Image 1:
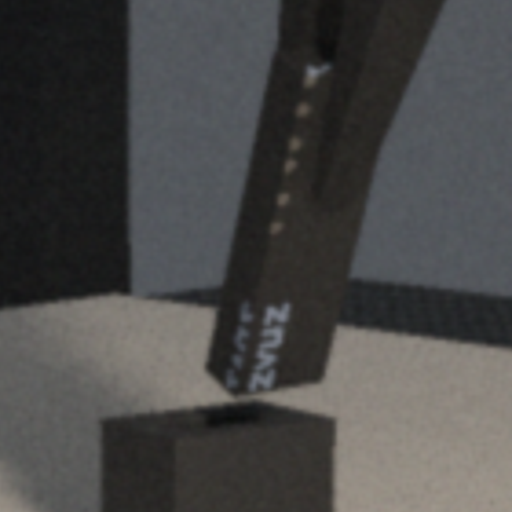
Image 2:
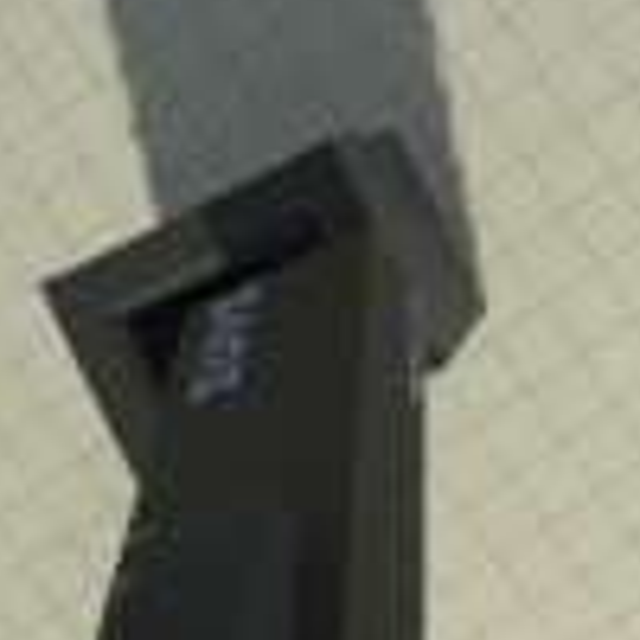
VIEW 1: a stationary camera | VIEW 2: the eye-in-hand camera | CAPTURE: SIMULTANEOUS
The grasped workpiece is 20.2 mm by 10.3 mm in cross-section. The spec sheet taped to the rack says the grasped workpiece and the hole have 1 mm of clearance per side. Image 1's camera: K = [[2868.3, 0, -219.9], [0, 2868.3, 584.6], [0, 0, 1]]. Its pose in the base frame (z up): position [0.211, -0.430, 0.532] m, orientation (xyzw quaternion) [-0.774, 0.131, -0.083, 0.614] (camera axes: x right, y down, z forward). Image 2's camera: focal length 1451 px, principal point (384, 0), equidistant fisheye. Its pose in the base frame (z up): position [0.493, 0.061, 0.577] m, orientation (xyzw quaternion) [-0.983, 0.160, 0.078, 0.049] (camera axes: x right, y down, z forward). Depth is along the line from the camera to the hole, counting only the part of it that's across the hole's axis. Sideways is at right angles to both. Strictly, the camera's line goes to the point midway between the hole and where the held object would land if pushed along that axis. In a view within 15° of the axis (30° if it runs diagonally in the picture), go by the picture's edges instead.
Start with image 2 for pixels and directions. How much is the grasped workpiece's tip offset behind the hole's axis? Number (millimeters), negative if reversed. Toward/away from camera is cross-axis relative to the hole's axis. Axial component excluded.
-9

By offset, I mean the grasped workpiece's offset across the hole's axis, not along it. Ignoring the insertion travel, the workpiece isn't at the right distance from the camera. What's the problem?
It's too close to the camera.

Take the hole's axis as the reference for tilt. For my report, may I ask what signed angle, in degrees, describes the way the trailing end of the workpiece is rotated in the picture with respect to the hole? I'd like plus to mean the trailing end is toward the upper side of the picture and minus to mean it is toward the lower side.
-23°

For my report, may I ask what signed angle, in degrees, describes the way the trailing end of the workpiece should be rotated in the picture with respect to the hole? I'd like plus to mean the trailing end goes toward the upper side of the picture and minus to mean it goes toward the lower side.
+23°
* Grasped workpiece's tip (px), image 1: (263, 377)
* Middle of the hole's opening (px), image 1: (216, 418)
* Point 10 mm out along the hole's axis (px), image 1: (217, 365)
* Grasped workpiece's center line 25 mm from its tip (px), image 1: (290, 260)
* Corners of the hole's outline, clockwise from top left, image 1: (148, 419), (246, 407), (285, 416), (186, 429)
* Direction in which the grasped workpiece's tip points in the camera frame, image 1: [-0.10, 0.81, 0.57]
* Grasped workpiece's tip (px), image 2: (306, 308)
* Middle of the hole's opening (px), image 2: (234, 326)
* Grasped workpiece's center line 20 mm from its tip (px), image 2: (289, 425)
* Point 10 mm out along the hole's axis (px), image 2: (206, 341)
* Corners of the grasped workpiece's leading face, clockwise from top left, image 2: (189, 308), (373, 221), (425, 307), (245, 388)
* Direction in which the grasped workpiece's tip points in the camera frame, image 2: [0.02, -0.30, 0.95]
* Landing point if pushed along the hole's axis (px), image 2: (322, 299)
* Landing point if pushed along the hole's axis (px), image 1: (263, 413)
